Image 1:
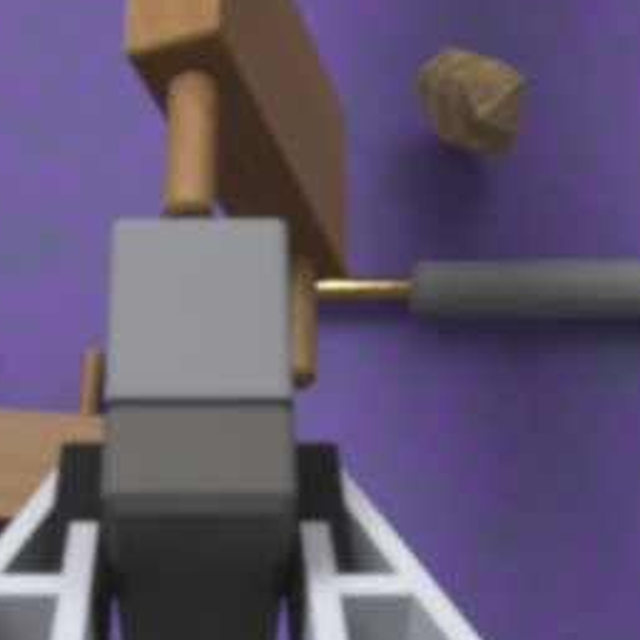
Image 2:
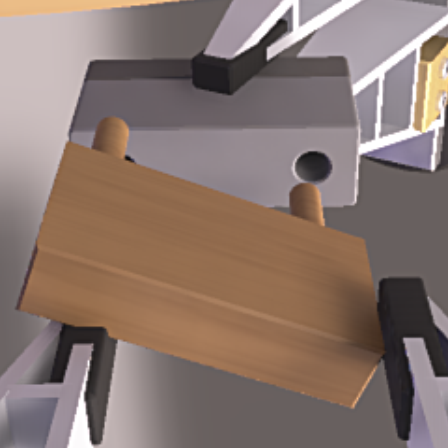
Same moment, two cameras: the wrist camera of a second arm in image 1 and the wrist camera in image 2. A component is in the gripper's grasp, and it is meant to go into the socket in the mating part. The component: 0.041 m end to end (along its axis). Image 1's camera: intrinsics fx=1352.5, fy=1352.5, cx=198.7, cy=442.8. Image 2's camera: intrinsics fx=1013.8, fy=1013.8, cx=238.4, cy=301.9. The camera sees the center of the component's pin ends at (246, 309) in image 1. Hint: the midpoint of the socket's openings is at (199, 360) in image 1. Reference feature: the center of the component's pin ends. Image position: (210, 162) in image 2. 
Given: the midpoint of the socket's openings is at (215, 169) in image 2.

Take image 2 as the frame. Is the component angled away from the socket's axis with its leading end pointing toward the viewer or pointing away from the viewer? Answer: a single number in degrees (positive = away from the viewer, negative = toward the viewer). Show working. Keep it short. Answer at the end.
If it were straight, the component would be seen about 29° from end-on
It's seen about 28° from end-on
Its tail end leans 29 - 28 = 1° toward the viewer, so its leading end points away from the viewer
Answer: 1

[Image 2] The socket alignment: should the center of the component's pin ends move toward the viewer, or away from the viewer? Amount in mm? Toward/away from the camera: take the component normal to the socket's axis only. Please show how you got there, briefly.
Image 2: leading end at (210, 162), socket at (215, 169)
Image 1: leading end at (246, 309), socket at (199, 360)
Let g be the gap along the axis, d the offset away from image 2's camera, and s the offset to the right in image 2
s ≈ -0.8 mm
In image 2 it looks -0.9 mm out along the axis: 0.5 g + 0.87 d = -0.9
In image 1 it looks 5.0 mm out along the axis: 0.85 g - 0.04 d + 0.53 s = 5.0
Solving: g = 6.2 mm, d = -4.6 mm
Answer: 4.6 mm away

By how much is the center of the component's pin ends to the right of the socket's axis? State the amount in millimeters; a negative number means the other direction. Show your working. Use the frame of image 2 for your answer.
Leading end at (210, 162), socket at (215, 169)
Gap along the axis ≈ 6.1 mm
Pushed straight in, it lands at (211, 142)
Its miss has a component of 5.1 px to the left
Scale that way ≈ 6.59 px/mm
Offset = 5.1 / 6.59 = 0.8 mm
Answer: -0.8

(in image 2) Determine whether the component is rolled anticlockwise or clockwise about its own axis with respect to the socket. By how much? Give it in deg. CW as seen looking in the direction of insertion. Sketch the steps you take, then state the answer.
Across its leading end, its midline runs from (97, 124) to (317, 198)
Matched to the socket, that would run from (93, 164) to (327, 160)
So it's rolled about 22° clockwise
Answer: 22° clockwise

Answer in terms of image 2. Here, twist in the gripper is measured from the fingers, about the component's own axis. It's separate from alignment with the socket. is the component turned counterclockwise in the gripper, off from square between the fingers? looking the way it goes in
no

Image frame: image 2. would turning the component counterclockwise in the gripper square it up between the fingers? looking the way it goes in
yes
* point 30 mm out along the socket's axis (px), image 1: (199, 119)
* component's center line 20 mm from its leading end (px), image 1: (249, 149)
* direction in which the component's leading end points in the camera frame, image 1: [-0.03, 0.88, -0.47]
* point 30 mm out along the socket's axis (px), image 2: (209, 285)
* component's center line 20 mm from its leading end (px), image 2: (207, 234)
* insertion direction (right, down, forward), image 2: [0.01, -0.61, 0.80]
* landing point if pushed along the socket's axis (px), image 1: (247, 363)
